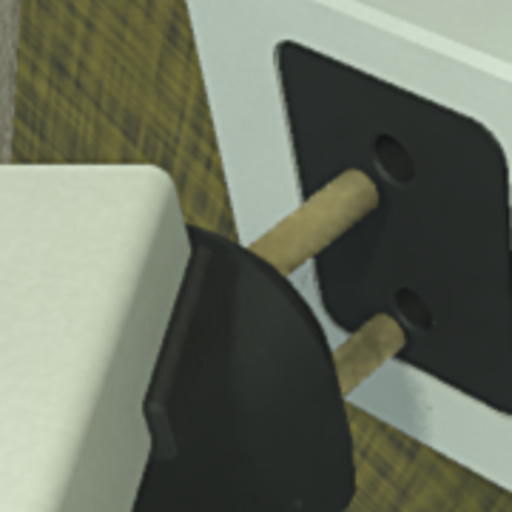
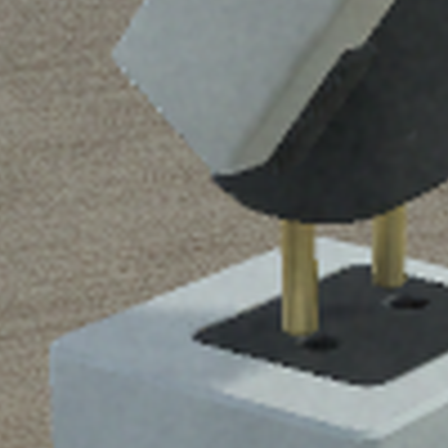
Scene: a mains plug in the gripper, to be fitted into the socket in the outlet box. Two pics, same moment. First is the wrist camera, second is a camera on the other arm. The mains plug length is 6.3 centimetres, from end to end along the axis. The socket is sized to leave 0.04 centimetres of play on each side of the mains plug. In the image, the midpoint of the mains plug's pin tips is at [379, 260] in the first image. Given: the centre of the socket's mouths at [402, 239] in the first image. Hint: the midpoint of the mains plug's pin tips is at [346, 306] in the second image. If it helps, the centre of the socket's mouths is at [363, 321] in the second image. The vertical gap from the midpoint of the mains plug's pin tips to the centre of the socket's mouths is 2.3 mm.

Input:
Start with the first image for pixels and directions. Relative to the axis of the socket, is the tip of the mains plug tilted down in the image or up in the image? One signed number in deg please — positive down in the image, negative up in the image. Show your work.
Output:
Tip at [379, 260]
20 mm back along its center line: [239, 374]
If it were straight, that would be at [236, 366]
The difference has a component of 9.0 px down in the image
At about 10.7 px/mm, that's 9.0 / 10.7 = 0.8 mm
Its back end leans asin(0.8 / 20) = 2° that way, so its tip points up in the image
Answer: -2
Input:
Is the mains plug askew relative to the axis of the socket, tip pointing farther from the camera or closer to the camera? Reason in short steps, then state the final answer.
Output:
If it were straight, the mains plug would be seen about 58° from end-on
It's seen about 60° from end-on
Its back end leans 60 - 58 = 2° farther from the camera, so its tip points closer to the camera
Answer: Closer
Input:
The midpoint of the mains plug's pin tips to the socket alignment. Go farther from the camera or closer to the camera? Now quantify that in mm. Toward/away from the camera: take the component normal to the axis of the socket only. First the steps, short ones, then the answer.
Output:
The first image: tip at [379, 260], socket at [402, 239]
The second image: tip at [346, 306], socket at [363, 321]
Let g be the gap along the axis, d the offset away from the first image's camera, and s the offset downward in the first image
s ≈ 0.3 mm
In the first image it looks 3.2 mm out along the axis: 0.83 g + 0.55 d = 3.2
In the second image it looks -2.2 mm across the axis (right is positive): -0.98 d + 0.18 s = -2.2
Solving: g = 2.3 mm, d = 2.3 mm
Answer: 2.3 mm closer
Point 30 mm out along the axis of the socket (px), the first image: [180, 402]
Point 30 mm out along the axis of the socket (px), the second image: [365, 95]
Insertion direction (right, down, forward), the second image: [-0.05, 0.93, 0.37]
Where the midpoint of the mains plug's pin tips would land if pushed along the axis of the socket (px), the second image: [346, 323]
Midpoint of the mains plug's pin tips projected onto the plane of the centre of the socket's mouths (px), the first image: [394, 249]
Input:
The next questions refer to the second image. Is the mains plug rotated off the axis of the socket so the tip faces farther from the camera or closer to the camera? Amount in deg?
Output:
3 deg farther
